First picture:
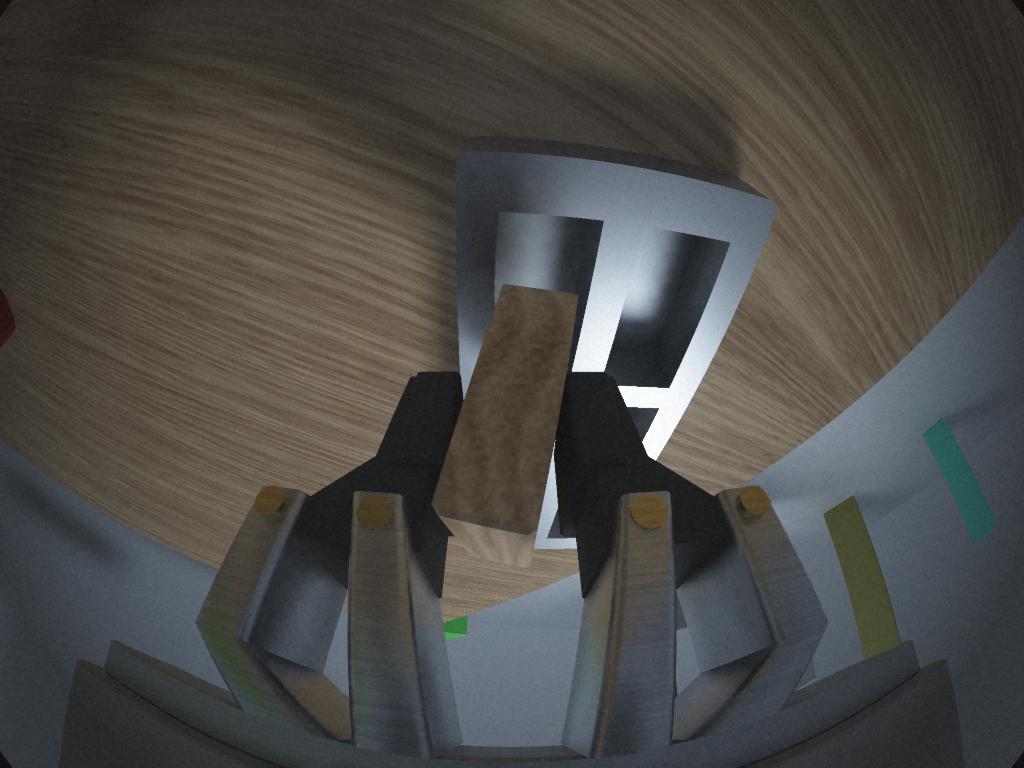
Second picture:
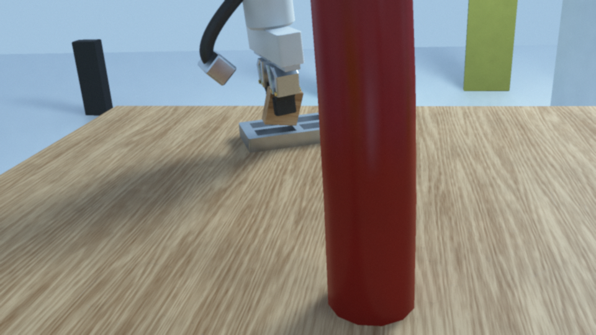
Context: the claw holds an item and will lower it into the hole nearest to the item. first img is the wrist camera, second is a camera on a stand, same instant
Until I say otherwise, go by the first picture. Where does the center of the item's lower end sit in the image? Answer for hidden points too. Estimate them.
(538, 351)
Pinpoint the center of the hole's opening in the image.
(539, 310)
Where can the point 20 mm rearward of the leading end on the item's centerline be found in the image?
(518, 438)
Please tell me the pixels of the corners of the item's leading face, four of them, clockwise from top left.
(509, 284), (573, 294), (558, 399), (513, 392)
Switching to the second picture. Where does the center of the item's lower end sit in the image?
(278, 122)
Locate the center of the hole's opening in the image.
(275, 130)
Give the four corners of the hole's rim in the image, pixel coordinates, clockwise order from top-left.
(254, 130), (292, 125), (296, 130), (257, 135)
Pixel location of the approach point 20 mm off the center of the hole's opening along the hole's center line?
(274, 112)
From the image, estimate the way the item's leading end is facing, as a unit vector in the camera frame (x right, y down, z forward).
[-0.20, 0.85, 0.49]
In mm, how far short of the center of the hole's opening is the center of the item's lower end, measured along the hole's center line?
8.2 mm
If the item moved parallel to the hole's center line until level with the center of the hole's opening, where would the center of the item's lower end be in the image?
(279, 129)
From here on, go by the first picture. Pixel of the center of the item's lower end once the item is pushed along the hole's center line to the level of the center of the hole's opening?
(536, 327)
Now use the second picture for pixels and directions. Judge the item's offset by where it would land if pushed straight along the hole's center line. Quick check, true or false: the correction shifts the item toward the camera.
True
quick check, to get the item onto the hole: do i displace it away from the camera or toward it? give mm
toward the camera, 0.8 mm
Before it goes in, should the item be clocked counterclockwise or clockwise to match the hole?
clockwise
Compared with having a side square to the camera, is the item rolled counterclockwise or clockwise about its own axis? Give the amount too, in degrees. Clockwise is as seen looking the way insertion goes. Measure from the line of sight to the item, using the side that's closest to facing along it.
21.6° counterclockwise
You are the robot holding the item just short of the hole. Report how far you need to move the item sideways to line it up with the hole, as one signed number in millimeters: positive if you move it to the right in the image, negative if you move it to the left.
-4.5 mm
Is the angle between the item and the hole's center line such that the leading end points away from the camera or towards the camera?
Away
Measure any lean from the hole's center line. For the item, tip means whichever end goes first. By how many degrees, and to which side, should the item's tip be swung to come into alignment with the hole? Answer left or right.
13.8 degrees, right
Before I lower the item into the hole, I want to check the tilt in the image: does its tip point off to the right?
No
